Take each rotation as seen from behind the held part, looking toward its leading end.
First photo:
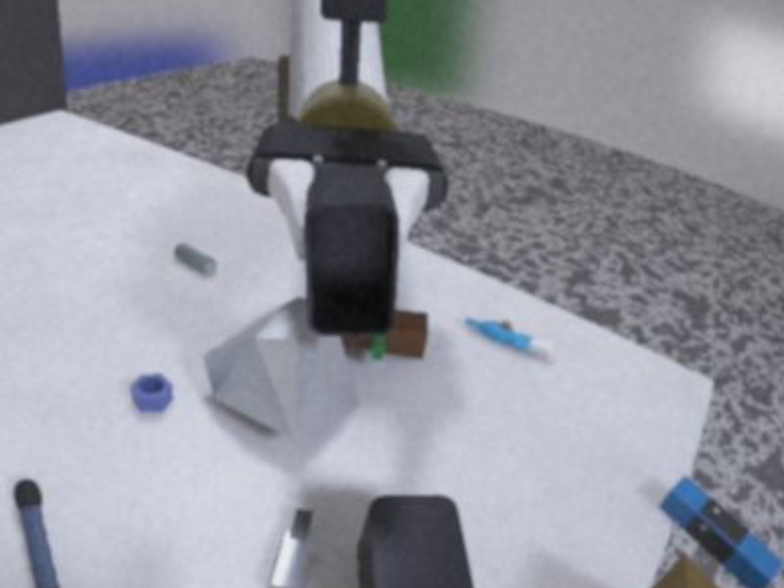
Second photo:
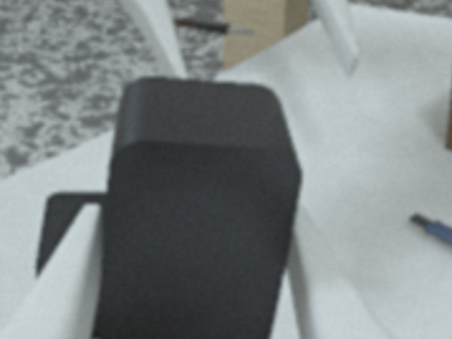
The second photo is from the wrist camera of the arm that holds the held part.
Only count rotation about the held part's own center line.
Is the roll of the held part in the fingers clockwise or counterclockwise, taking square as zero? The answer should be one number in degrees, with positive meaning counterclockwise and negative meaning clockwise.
-5.4
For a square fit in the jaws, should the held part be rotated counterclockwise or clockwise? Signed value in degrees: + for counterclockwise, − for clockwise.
5.4
